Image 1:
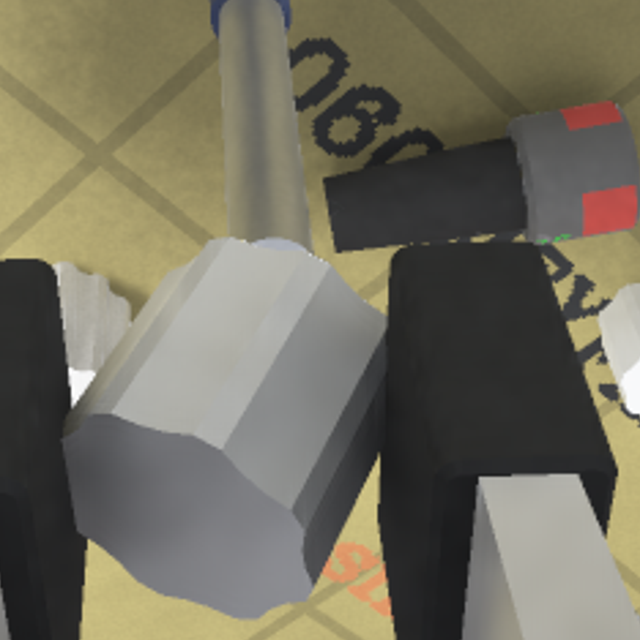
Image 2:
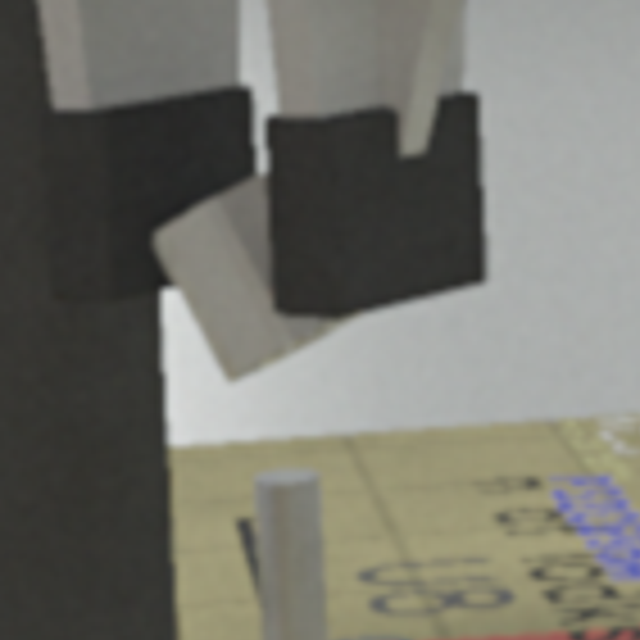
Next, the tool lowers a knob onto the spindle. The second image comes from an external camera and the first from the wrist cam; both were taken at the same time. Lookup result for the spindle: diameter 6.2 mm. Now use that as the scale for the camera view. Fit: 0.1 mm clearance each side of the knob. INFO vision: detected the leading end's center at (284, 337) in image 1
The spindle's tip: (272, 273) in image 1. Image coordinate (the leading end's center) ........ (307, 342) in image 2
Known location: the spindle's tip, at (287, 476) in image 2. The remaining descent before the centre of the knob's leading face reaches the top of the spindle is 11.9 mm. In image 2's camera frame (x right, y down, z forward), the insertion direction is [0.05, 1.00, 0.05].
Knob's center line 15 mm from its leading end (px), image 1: (179, 516)
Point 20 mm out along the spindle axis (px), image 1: (289, 470)
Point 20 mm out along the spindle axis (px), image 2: (276, 262)
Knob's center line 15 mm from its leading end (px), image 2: (232, 201)
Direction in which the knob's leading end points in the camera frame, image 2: [0.47, 0.87, -0.13]
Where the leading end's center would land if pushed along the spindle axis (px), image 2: (313, 469)
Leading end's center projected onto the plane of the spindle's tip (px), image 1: (275, 231)

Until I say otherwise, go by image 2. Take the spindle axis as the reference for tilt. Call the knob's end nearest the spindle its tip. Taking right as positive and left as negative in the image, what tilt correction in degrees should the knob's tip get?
-25°

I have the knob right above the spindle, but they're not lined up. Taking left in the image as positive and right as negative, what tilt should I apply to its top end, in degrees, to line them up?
-25°

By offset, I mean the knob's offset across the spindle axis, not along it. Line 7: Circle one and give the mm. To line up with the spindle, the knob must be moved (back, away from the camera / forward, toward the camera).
Forward, toward the camera, 2.7 mm

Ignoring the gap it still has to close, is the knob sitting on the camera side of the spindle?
No

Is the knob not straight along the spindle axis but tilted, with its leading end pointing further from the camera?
No
